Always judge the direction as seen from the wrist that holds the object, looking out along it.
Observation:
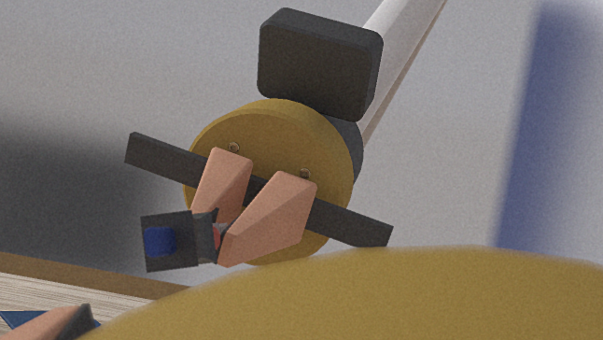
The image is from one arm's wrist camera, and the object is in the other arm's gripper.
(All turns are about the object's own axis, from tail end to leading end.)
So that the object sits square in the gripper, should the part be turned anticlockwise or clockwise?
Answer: Anticlockwise

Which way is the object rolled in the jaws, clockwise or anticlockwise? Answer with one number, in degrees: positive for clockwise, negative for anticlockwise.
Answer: +27

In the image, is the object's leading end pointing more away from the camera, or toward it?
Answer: Toward
